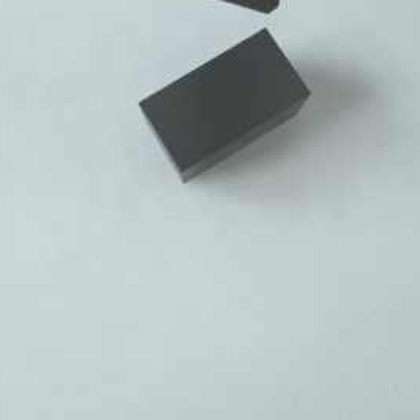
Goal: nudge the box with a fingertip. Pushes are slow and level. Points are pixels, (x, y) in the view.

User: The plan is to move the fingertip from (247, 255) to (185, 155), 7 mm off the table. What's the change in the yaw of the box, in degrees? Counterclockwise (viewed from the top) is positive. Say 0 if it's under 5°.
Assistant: -30
